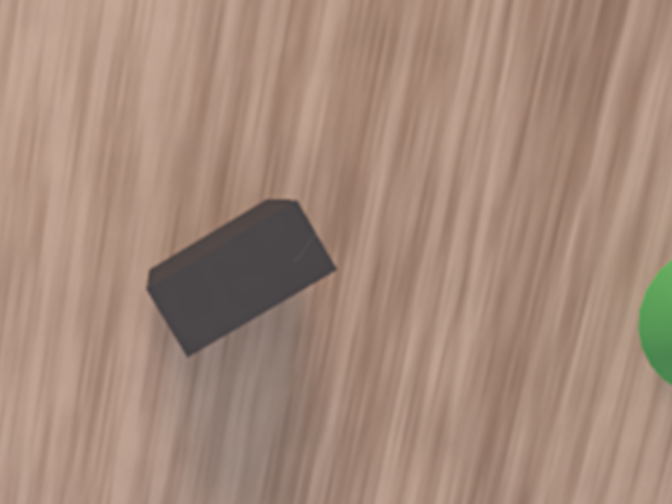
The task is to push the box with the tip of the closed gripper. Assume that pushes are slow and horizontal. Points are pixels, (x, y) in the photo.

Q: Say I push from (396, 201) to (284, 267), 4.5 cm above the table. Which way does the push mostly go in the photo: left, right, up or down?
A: left

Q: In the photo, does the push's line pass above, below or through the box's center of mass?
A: Below it

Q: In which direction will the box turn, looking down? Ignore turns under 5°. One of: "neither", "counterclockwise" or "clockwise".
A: clockwise
